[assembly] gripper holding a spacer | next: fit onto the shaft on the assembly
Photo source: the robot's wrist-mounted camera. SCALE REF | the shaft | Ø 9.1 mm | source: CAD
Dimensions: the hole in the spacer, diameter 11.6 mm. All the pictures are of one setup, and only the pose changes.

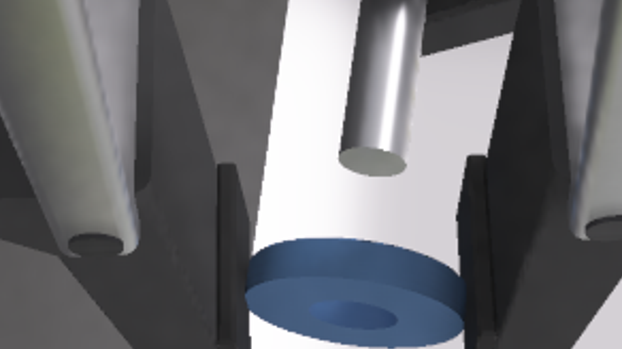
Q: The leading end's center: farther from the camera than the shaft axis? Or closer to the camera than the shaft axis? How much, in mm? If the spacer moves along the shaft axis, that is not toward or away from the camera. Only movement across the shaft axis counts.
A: farther, 2 mm
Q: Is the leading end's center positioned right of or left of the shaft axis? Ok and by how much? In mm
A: 0 mm
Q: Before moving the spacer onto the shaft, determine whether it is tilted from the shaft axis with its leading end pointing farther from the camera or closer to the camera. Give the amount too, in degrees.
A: 0°
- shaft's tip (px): (372, 162)
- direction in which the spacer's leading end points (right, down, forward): [0.13, -0.94, 0.30]

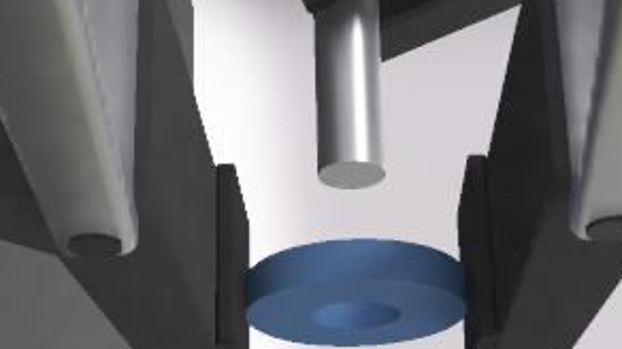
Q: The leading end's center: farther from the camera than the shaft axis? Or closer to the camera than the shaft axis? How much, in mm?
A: 0 mm
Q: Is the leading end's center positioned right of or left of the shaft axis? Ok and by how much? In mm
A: 0 mm
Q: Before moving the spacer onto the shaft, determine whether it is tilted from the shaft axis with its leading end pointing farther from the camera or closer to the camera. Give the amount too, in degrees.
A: 0°
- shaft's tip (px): (351, 175)
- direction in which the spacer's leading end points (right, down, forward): [-0.03, -0.95, 0.31]

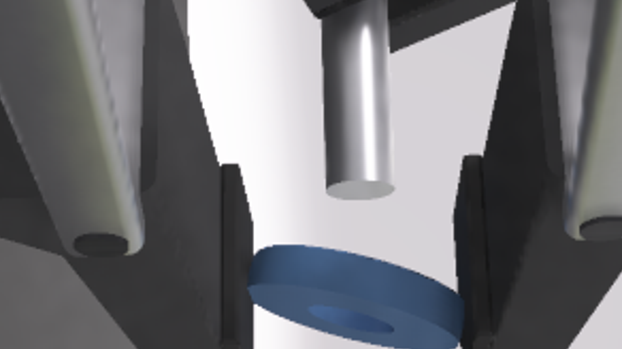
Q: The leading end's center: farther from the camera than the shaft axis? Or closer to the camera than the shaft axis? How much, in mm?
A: 0 mm
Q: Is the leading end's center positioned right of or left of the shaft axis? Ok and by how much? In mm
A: 0 mm
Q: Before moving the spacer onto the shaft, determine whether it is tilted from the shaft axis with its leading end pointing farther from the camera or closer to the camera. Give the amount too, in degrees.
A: farther, 1°
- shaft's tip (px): (360, 190)
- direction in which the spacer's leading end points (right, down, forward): [0.24, -0.95, 0.20]

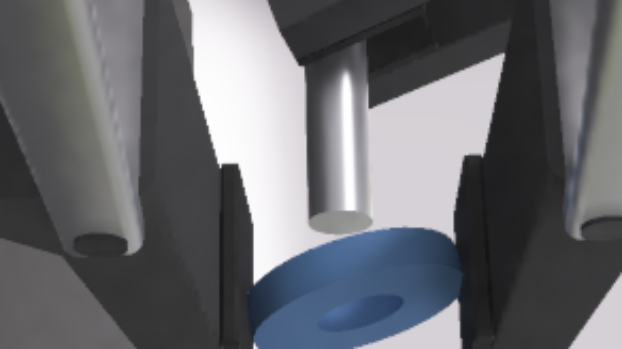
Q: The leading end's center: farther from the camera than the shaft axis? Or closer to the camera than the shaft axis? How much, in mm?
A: closer, 9 mm
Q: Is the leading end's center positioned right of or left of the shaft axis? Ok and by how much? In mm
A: right, 1 mm
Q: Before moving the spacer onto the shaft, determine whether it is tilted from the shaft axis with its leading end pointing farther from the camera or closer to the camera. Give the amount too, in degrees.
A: farther, 1°
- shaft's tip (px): (340, 222)
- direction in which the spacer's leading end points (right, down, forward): [-0.27, -0.91, 0.32]
